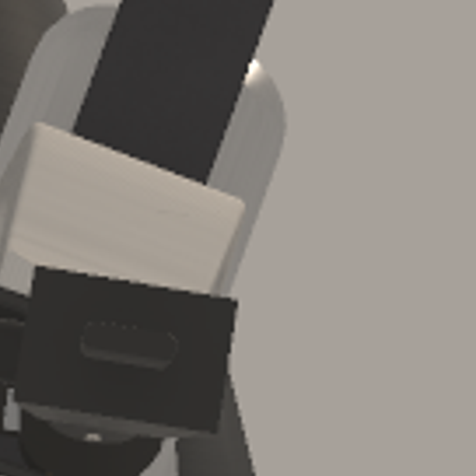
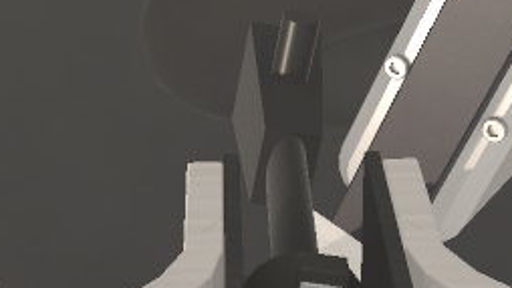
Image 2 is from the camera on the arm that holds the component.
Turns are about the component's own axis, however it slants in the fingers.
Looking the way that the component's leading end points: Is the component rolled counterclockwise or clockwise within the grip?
clockwise
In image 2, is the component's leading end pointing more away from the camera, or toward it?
away
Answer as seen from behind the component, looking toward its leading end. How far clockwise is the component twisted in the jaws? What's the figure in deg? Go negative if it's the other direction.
11
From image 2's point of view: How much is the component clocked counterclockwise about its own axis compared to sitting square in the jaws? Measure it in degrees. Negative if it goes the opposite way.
-11
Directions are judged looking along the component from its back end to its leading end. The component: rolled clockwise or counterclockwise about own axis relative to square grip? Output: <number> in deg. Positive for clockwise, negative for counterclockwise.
11
